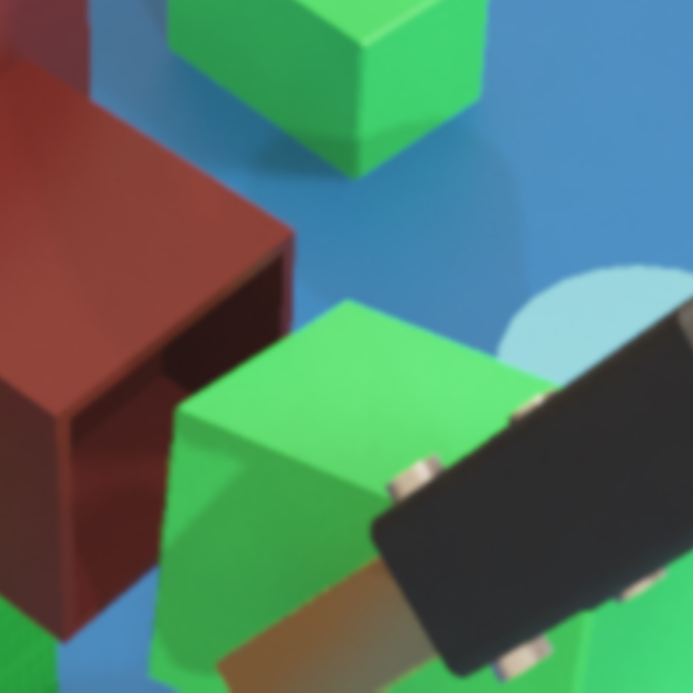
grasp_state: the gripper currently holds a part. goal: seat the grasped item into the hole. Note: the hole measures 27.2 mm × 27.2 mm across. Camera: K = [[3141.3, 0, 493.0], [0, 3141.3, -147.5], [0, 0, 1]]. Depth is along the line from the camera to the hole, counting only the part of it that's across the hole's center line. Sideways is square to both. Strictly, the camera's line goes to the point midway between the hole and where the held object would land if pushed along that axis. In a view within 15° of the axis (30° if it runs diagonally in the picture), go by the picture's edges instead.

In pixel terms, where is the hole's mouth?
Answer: (180, 437)

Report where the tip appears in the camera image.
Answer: (245, 481)

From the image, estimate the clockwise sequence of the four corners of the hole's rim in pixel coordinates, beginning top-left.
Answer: (69, 418), (284, 251), (278, 454), (75, 624)

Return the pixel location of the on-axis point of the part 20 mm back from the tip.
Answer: (434, 563)

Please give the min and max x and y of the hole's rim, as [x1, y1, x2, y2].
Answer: [69, 251, 284, 624]

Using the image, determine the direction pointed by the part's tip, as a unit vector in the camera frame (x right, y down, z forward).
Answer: [-0.86, -0.27, 0.44]

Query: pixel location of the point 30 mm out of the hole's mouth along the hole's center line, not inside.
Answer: (434, 615)

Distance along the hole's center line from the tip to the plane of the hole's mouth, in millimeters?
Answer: 7.2 mm

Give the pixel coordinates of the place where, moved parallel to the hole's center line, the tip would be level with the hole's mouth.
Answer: (186, 440)

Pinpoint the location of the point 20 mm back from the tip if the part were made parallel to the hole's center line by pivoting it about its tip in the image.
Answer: (415, 600)

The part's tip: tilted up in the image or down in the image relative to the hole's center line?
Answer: Down

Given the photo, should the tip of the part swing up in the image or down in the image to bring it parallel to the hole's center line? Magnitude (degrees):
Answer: 10° up

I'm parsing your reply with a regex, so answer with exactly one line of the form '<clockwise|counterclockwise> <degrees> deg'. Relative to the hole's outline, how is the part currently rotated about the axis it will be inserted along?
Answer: clockwise 17 deg

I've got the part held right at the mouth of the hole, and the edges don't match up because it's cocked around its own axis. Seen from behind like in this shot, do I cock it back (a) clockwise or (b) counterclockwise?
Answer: b

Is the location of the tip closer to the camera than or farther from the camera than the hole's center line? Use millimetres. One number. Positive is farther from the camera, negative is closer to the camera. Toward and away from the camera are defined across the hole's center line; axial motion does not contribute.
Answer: 1.4

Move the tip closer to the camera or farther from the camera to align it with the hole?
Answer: Closer

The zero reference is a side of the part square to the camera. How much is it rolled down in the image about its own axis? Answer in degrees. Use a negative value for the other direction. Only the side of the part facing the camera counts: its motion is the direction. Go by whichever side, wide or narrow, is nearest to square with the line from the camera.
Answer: 35
